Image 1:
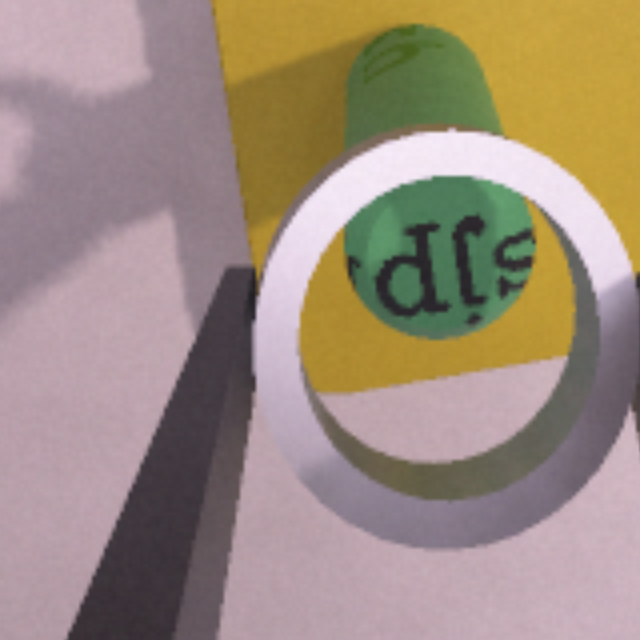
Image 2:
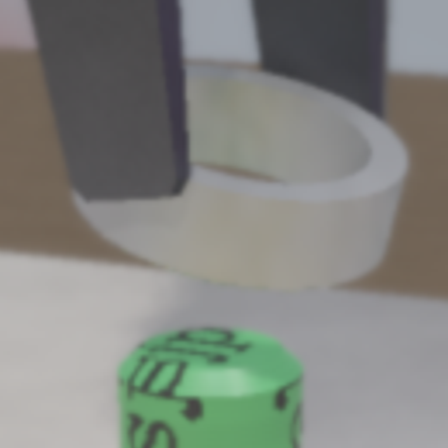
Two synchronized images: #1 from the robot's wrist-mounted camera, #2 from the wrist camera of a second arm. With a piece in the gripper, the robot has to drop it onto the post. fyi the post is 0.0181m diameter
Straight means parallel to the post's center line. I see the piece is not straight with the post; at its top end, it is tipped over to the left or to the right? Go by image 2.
It is tipped to the right.
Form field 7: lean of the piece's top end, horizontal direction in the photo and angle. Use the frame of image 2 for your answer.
Right, 11°
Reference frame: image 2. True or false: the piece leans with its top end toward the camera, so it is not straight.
True
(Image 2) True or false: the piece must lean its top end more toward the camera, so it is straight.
False
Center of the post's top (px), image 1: [442, 256]
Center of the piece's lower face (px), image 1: [437, 310]
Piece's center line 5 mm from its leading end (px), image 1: [444, 323]
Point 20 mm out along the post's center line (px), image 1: [460, 370]
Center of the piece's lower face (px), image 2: [229, 215]
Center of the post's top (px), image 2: [210, 348]
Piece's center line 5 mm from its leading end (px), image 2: [239, 167]
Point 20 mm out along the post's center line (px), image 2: [209, 142]
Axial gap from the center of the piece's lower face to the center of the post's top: 13.0 mm
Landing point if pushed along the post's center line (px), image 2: [229, 347]
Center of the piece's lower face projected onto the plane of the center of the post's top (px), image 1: [427, 242]
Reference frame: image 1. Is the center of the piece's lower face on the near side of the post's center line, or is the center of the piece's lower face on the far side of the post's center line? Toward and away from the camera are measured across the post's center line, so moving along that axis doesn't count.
Near side
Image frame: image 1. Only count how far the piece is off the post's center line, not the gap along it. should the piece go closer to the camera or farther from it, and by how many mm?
farther from the camera, 1.6 mm
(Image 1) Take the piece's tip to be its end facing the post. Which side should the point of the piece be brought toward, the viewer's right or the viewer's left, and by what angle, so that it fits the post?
The viewer's right, 5°
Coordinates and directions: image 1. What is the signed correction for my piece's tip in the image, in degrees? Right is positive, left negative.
5°
